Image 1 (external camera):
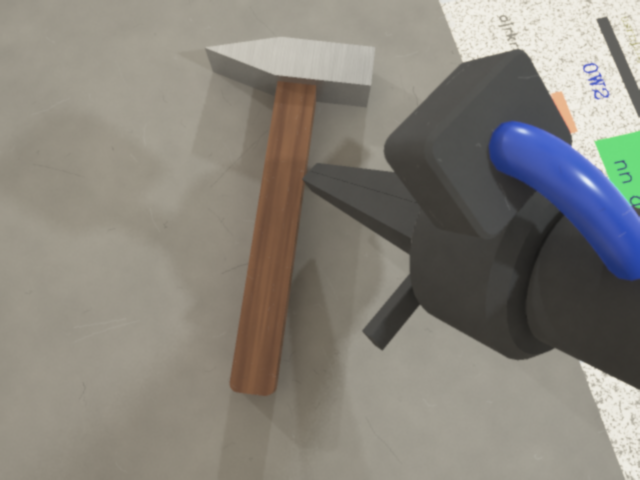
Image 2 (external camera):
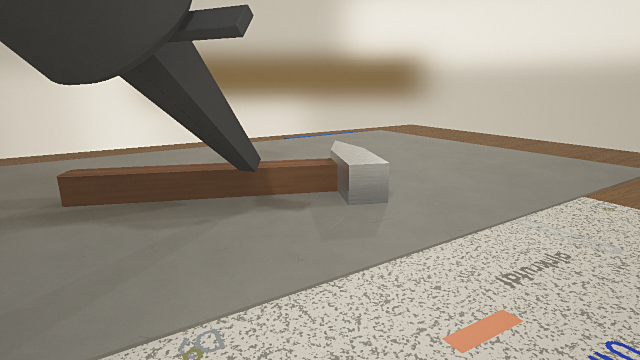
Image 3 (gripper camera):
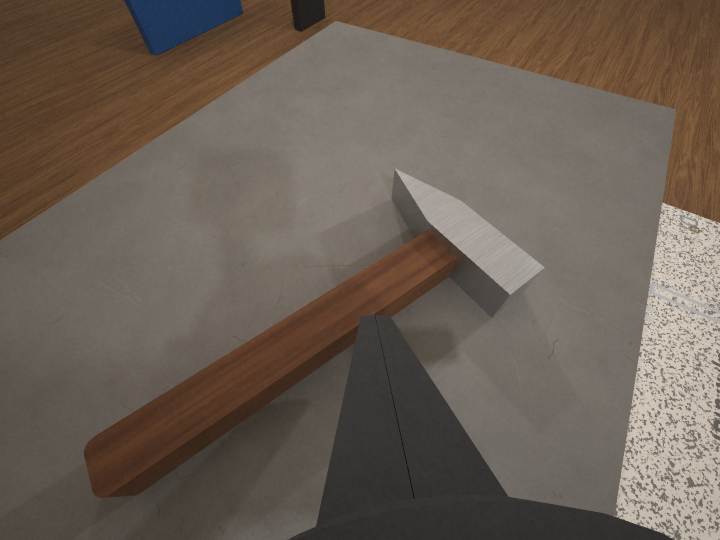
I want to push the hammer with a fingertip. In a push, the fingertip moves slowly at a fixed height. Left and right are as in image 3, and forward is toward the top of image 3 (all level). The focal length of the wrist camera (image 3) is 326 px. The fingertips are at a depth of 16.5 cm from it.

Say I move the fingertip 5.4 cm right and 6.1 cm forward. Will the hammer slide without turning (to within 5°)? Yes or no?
Yes

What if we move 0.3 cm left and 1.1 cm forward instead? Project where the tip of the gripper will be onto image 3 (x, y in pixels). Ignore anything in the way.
(368, 303)
